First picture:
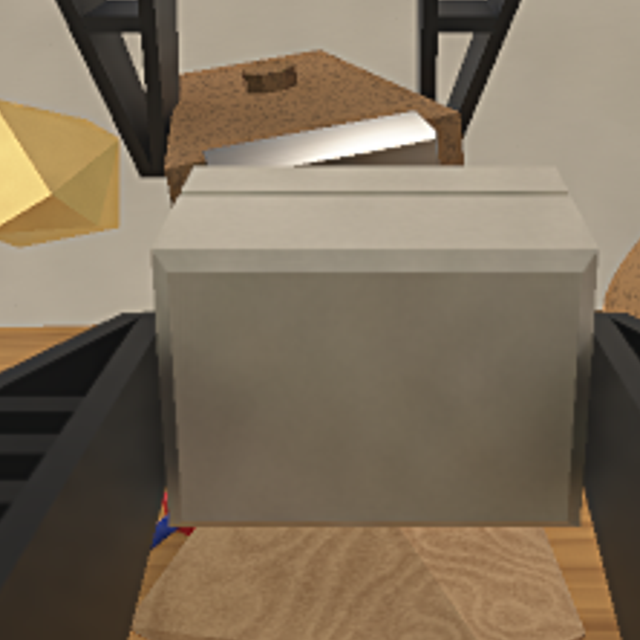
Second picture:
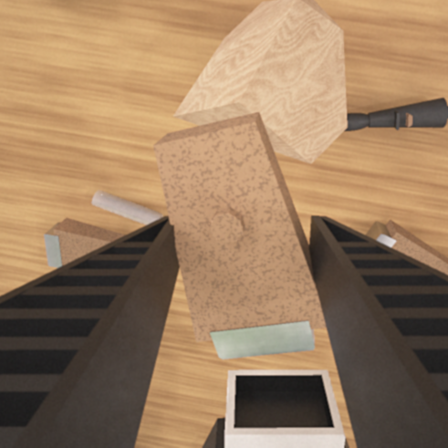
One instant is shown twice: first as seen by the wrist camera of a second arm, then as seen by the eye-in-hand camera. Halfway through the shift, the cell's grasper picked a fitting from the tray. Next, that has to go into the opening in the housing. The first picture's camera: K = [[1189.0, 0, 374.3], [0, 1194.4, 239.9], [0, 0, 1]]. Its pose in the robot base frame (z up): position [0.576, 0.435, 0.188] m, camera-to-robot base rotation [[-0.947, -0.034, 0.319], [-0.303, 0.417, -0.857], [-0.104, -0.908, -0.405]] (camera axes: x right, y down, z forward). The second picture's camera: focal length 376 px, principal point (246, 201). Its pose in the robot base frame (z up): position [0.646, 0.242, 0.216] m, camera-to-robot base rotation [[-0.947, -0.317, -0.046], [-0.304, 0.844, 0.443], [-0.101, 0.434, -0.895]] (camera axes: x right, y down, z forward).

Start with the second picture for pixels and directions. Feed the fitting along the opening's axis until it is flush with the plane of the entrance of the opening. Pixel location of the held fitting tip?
(266, 394)
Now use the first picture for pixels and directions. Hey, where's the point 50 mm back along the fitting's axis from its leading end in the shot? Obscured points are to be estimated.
(265, 110)
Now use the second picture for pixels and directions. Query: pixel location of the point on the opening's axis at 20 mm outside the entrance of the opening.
(283, 347)
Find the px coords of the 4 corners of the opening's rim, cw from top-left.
(235, 374), (321, 374), (334, 427), (233, 428)
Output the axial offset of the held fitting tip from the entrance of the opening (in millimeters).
23.5 mm
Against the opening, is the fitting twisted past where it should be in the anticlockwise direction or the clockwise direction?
clockwise
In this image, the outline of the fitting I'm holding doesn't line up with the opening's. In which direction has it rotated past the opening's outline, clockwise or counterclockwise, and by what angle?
Clockwise, 7°.
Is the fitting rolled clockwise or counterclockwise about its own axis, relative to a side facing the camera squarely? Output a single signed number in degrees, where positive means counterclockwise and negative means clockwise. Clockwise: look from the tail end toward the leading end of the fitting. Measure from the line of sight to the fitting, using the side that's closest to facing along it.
-15
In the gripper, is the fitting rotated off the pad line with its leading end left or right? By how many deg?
Right, 14 deg
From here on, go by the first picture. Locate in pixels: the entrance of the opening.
(374, 285)
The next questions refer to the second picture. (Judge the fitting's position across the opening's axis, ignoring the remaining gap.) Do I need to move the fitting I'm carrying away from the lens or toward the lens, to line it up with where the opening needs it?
I need to move it toward the lens.
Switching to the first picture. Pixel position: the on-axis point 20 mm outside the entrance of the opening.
(374, 219)
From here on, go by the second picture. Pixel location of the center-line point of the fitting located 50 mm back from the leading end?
(220, 171)
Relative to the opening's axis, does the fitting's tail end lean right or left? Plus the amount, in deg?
Left, 14 deg
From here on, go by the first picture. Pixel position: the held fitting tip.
(337, 224)
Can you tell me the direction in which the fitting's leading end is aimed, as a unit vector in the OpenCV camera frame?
[0.25, 0.36, -0.90]
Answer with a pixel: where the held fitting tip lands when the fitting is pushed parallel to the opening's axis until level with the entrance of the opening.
(330, 302)
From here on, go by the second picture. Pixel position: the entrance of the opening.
(281, 399)
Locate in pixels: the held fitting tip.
(268, 333)
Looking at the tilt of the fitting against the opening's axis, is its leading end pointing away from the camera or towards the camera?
Away
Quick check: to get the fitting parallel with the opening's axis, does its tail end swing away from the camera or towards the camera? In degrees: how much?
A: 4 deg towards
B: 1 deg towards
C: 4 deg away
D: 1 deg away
C
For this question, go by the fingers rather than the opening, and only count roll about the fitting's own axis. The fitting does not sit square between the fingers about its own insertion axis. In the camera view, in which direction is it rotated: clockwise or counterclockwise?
Clockwise
